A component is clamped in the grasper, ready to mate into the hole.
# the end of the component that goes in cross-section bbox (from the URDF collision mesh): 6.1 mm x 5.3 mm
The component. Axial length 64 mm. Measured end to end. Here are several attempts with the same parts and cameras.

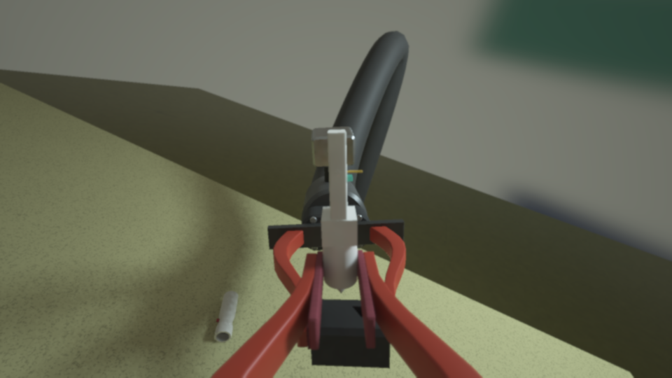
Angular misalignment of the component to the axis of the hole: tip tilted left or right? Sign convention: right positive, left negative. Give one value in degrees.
-0.1
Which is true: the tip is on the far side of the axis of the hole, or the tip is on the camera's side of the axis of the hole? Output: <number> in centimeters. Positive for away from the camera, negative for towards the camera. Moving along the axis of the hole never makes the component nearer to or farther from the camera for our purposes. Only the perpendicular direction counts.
0.4
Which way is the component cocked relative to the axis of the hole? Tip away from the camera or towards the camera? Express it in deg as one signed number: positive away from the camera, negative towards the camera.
0.3
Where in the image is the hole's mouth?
(361, 309)
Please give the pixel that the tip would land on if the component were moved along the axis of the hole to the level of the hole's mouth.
(341, 303)

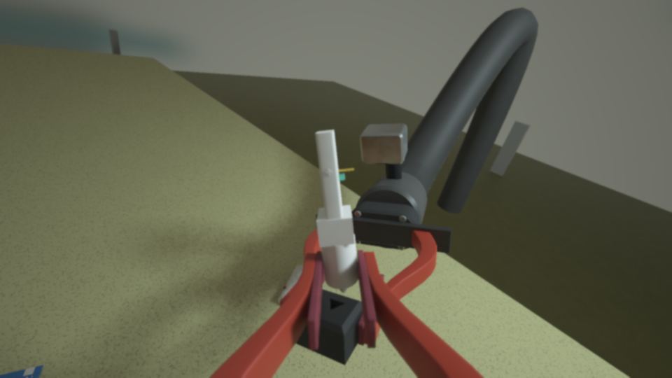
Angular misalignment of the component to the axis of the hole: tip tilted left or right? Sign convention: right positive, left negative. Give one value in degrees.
4.2
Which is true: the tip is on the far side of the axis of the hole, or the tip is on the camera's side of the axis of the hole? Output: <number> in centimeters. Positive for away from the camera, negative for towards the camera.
-0.1
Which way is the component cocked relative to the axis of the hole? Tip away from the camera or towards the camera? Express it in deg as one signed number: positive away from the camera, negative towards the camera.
-2.2
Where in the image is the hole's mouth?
(334, 303)
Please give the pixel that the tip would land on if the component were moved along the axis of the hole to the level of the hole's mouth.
(343, 305)

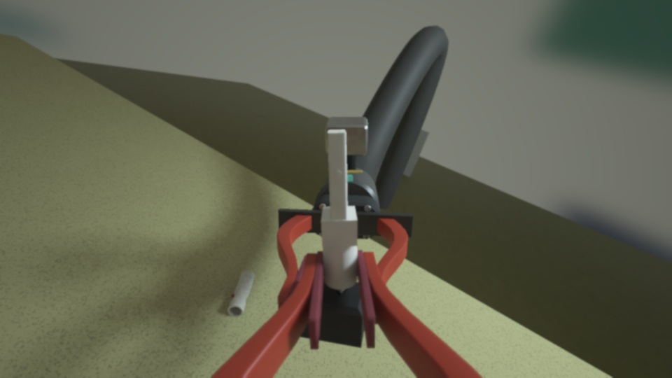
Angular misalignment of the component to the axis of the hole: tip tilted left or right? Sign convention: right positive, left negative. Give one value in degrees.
2.0
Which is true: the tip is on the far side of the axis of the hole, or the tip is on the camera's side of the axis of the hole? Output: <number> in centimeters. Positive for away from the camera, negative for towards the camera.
0.0
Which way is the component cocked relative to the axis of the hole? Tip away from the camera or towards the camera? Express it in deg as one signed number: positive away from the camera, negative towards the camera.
0.1
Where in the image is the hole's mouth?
(341, 289)
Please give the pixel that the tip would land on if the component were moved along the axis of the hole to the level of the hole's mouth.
(340, 289)

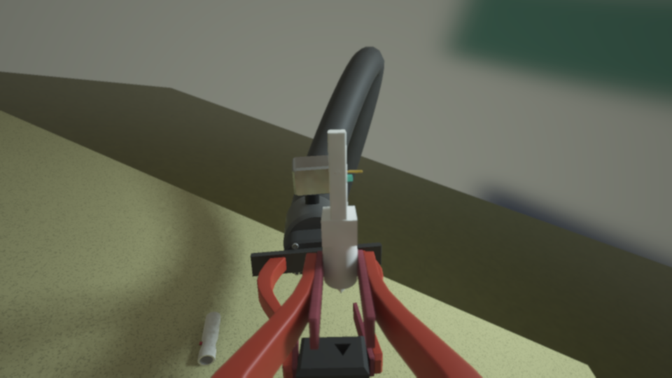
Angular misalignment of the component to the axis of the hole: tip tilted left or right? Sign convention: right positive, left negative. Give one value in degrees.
0.0
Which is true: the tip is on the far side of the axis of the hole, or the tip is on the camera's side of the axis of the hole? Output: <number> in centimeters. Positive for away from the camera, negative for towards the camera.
0.0
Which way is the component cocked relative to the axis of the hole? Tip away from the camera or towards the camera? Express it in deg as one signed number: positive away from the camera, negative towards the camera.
0.0
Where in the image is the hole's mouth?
(342, 347)
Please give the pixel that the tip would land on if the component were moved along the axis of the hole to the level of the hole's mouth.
(342, 347)

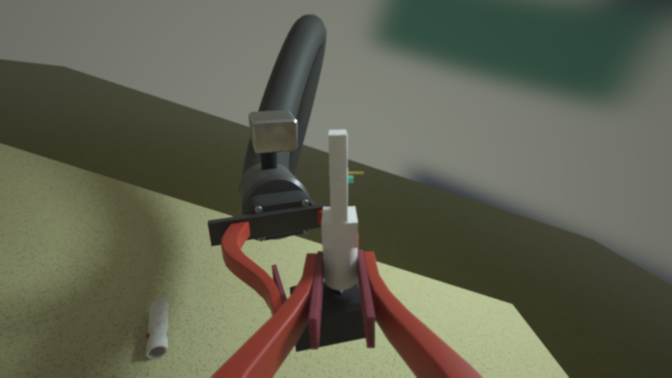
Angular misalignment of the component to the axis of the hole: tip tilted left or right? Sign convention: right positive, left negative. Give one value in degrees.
0.2
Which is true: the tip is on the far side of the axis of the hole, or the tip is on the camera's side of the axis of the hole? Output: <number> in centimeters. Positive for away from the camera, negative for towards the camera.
0.0
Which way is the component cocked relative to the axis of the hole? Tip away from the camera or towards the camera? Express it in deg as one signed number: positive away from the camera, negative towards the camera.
0.0
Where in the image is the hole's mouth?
(337, 288)
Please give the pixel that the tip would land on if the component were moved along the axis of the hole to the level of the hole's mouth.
(340, 288)
